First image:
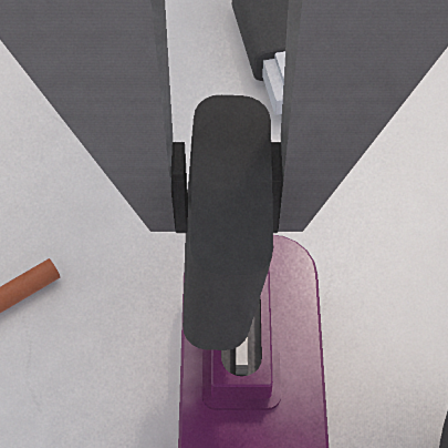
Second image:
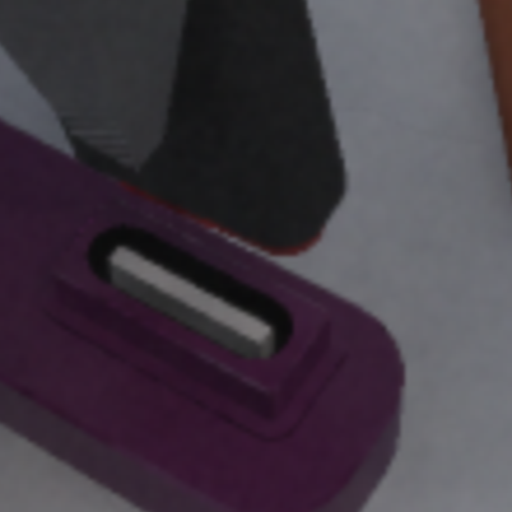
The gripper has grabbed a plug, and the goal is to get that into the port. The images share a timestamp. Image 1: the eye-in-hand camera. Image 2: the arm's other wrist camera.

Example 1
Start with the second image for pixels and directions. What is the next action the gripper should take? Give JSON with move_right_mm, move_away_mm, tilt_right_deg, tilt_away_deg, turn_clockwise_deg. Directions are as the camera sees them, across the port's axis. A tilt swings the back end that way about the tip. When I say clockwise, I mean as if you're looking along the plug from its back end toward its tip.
{"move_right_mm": -4.5, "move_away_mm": -3.5, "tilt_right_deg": 8, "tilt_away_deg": -1, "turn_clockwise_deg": 0}
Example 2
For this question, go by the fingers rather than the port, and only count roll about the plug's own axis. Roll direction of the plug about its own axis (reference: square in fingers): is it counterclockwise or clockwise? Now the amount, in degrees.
0 degrees
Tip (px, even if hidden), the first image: [214, 283]
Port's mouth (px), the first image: [241, 316]
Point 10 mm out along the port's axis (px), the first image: [242, 295]
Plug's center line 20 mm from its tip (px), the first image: [221, 243]
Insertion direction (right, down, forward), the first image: [0.00, 0.54, 0.84]
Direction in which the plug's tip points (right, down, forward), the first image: [-0.07, 0.43, 0.90]
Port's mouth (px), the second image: [188, 290]
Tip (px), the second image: [217, 195]
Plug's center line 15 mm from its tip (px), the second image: [188, 112]
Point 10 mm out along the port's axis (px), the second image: [181, 242]
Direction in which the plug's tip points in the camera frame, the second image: [0.21, 0.64, 0.74]
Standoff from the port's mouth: 12.9 mm
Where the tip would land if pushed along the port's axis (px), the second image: [224, 259]
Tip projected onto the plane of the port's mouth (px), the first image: [215, 311]
